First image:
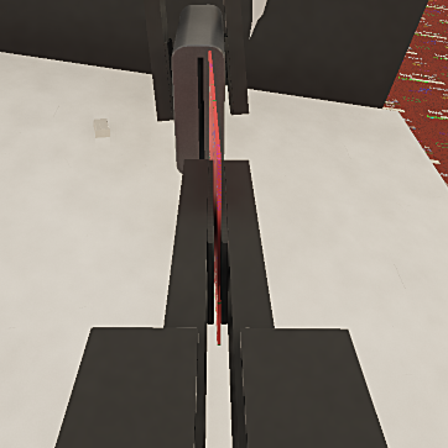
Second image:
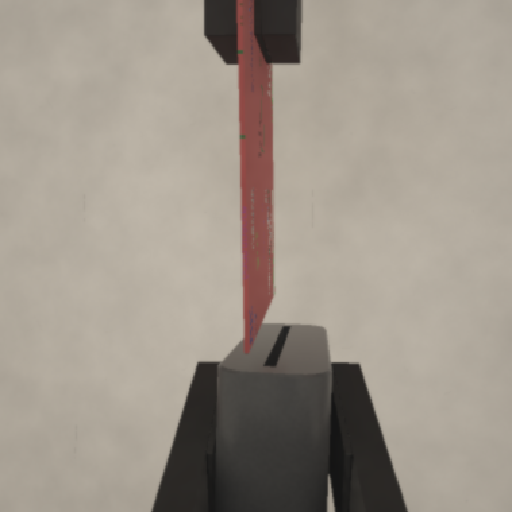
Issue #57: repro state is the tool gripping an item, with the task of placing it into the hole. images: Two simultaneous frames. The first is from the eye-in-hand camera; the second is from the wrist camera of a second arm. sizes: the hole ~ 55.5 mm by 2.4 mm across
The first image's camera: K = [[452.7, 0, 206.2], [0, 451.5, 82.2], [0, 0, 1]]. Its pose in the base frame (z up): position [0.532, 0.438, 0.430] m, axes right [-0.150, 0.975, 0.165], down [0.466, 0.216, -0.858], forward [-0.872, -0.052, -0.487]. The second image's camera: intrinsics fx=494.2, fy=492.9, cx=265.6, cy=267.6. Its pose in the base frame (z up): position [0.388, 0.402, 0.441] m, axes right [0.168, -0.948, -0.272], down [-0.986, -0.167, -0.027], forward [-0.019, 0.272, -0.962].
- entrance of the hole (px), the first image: (201, 116)
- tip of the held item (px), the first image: (210, 113)
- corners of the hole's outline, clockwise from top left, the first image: (197, 57), (203, 57), (204, 168), (199, 168)
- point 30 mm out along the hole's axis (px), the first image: (199, 157)
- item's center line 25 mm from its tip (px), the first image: (211, 141)
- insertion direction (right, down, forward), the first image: [0.01, -0.45, 0.89]
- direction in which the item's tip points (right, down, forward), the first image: [-0.02, -0.34, 0.94]
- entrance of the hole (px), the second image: (280, 341)
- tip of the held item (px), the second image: (262, 317)
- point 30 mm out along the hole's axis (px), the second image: (283, 220)
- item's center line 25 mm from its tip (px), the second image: (261, 211)
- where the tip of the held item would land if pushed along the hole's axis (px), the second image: (262, 344)
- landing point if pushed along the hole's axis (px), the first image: (210, 105)

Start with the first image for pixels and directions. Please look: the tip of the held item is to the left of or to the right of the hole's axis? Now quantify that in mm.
3.8 mm right

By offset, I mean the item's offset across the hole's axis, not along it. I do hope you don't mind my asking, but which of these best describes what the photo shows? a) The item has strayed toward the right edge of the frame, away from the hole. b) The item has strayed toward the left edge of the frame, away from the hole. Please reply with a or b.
a

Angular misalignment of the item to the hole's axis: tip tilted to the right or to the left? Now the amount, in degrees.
1 deg left

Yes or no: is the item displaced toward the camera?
Yes

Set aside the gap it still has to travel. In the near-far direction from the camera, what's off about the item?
It's too near the camera.

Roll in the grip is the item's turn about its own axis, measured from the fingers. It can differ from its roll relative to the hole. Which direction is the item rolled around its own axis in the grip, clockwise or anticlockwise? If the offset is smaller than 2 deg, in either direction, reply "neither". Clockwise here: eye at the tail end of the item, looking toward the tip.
neither

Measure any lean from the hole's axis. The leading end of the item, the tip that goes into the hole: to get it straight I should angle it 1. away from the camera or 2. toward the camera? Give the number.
2
